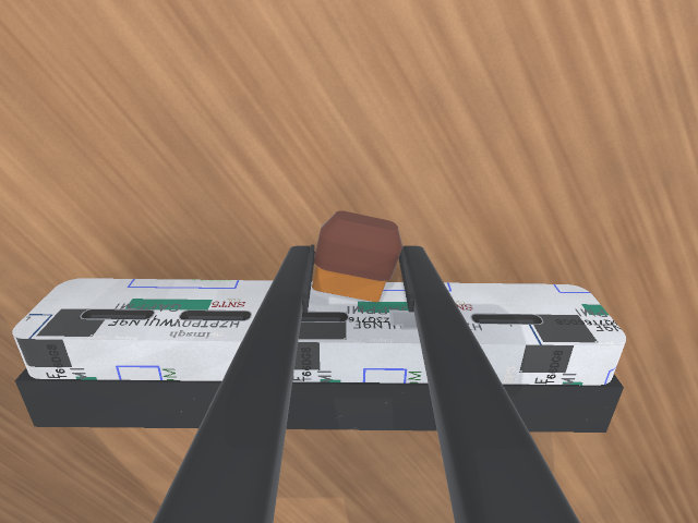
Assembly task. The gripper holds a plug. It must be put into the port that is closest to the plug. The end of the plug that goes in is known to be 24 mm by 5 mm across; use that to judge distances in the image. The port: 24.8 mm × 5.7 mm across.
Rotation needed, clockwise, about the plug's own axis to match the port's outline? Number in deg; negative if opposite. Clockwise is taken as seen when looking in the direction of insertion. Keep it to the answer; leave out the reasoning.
+0.1
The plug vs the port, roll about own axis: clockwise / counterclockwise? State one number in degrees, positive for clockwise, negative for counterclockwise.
-0.1
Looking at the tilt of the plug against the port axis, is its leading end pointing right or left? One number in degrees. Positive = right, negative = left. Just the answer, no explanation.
-12.1
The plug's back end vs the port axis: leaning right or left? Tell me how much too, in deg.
12.1 degrees right
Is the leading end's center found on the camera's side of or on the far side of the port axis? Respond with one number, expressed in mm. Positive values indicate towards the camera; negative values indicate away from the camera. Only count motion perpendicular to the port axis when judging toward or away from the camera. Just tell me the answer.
+0.6
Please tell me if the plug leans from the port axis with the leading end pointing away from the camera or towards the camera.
Away
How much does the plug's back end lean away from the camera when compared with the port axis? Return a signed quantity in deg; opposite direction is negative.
-4.7
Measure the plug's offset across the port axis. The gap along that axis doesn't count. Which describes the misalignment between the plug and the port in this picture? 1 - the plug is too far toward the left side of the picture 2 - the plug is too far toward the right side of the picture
2
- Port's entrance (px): x=312, y=316
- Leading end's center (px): x=346, y=292
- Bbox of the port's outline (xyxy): [277, 311, 347, 321]
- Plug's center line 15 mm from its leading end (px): x=356, y=257
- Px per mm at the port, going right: 2.8
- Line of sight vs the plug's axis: 54.2 degrees
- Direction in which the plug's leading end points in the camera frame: [-0.23, 0.82, 0.53]
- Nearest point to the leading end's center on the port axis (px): x=312, y=292
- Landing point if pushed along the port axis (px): x=345, y=317
